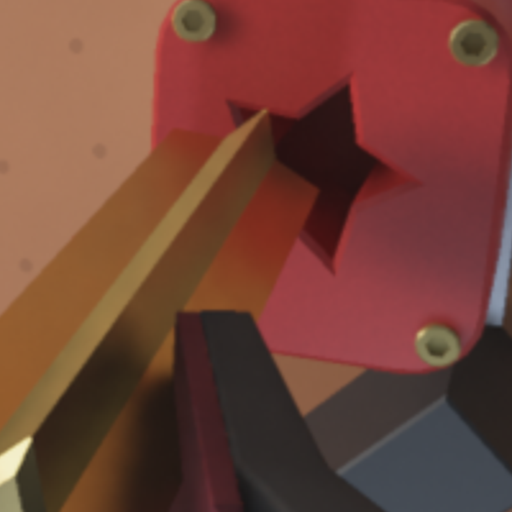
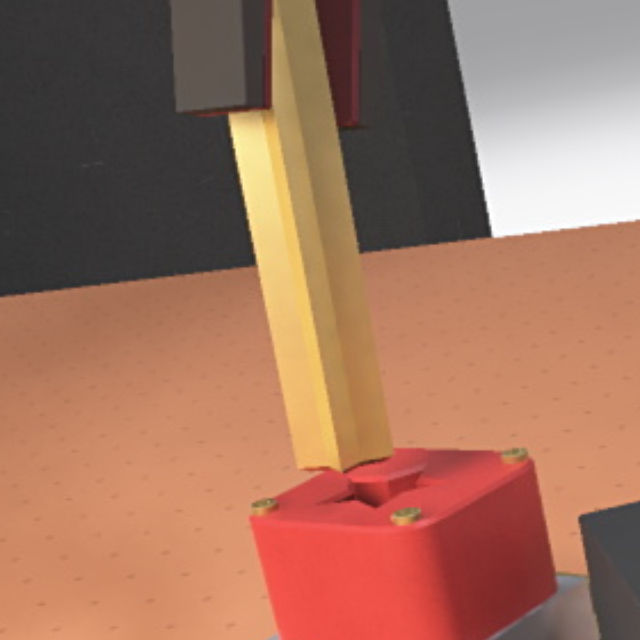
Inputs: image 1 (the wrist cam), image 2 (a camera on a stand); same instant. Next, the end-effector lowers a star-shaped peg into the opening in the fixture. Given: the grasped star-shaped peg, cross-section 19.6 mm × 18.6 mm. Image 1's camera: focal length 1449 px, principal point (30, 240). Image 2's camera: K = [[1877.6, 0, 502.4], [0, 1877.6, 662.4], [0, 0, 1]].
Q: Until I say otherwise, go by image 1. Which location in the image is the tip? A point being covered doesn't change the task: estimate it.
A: (238, 178)

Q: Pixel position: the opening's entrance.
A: (310, 171)

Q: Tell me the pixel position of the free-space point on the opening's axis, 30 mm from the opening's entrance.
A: (261, 238)

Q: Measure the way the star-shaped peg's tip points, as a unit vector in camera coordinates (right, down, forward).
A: [0.31, -0.31, 0.90]

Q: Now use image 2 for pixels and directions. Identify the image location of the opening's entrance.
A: (382, 486)

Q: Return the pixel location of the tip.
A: (349, 463)

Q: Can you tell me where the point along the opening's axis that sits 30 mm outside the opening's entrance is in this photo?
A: (350, 343)

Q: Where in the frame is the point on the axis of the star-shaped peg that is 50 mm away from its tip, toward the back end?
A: (301, 210)

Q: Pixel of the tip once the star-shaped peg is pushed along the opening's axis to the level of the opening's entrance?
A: (357, 499)

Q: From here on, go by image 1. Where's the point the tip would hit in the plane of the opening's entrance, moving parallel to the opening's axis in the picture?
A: (251, 163)

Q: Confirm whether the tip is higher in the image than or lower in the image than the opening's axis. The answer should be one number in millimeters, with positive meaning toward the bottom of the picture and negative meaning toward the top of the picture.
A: 0

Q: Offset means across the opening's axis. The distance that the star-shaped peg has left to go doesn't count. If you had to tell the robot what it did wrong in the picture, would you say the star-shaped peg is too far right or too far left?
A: I'd say it's too far left.

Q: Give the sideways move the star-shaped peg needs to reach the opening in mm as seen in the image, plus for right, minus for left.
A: +8 mm

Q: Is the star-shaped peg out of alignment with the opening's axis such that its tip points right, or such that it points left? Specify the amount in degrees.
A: Left, 2°

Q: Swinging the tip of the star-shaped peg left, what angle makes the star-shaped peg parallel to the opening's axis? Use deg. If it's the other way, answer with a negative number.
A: -2

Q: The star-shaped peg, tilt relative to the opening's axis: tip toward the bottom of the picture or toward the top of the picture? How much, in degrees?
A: Up, 1°

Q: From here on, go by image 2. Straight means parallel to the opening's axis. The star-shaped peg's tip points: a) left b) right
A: a

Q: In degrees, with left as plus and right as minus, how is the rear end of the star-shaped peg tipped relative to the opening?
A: -2°
